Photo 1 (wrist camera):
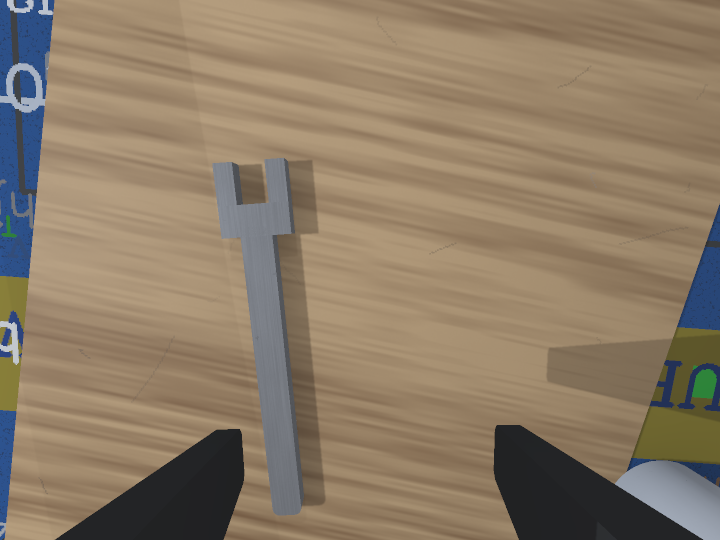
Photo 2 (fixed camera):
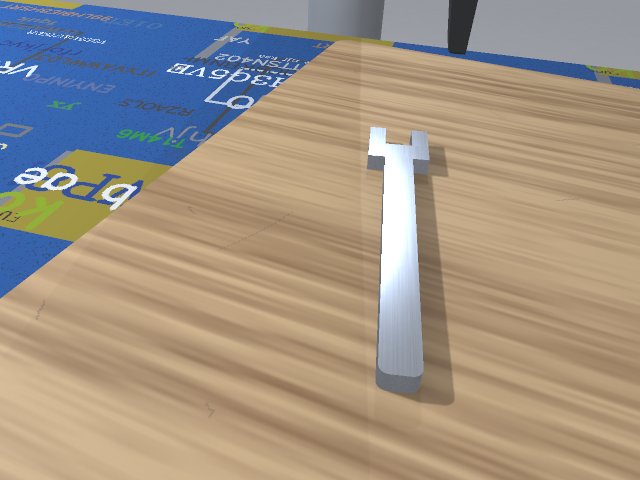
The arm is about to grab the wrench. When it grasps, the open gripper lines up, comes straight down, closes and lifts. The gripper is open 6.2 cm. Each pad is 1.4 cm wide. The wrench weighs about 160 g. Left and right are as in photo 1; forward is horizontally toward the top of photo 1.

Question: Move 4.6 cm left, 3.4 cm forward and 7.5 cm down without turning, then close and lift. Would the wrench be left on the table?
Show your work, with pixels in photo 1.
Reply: Open fingertips: (194, 274) and (332, 271)
Their height above the table: 0.4 cm
Way in: clear.
The fingers overlap it by 0.5 cm from their tips.
Width at the pads: 1.4 cm
Once gripped, the pads press on it head-on.
Weight: about 160 g
Center of mass: (269, 330), 2.7 cm horizontally from the middle of where it's gripped
The pads can hold that.
Answer: No
